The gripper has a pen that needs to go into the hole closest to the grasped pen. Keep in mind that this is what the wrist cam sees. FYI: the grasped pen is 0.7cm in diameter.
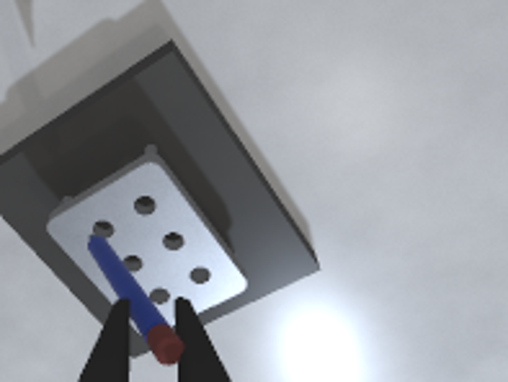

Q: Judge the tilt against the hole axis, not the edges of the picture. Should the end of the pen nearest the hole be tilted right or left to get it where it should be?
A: right

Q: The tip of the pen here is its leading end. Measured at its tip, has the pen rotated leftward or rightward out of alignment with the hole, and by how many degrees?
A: Leftward, 14°

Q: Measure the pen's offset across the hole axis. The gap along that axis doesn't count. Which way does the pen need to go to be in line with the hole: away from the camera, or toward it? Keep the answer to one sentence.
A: It needs to go away from the camera.

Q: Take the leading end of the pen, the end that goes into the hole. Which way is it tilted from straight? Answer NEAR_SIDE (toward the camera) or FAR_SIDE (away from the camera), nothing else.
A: FAR_SIDE

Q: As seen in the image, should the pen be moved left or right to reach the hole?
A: Right

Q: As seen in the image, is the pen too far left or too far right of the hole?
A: Too far left

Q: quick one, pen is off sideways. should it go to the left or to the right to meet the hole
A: to the right
